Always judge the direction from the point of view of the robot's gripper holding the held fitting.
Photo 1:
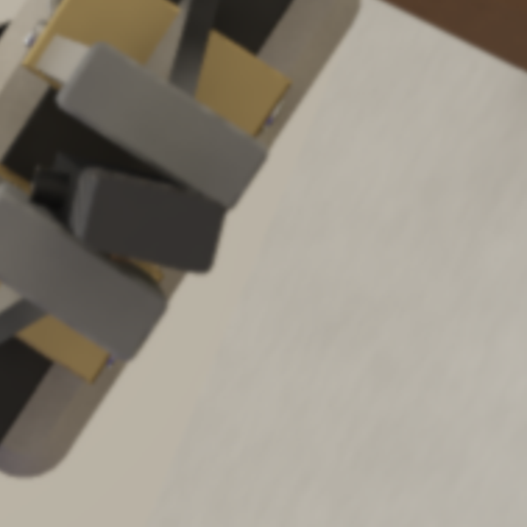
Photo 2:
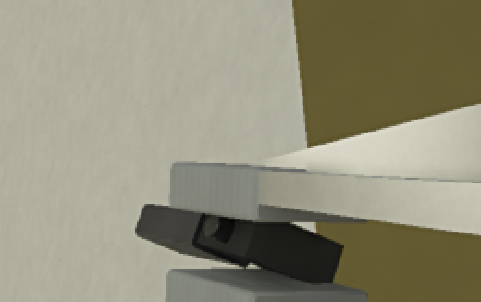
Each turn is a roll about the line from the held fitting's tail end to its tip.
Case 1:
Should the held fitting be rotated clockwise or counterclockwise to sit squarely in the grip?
counterclockwise
